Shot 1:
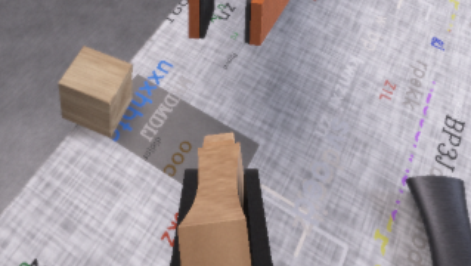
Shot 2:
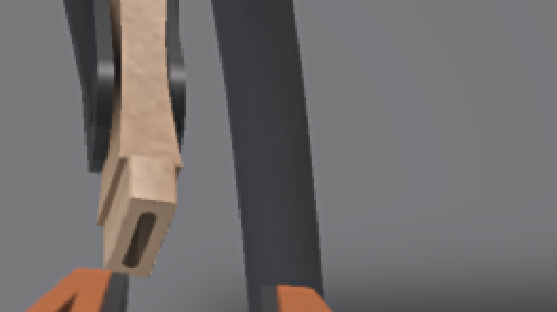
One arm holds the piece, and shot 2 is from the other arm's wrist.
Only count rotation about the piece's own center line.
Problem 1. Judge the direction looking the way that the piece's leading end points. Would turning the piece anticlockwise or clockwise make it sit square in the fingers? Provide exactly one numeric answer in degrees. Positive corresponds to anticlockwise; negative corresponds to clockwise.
-6.9

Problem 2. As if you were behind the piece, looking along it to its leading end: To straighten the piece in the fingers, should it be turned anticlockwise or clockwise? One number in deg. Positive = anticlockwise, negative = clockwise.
-6.9
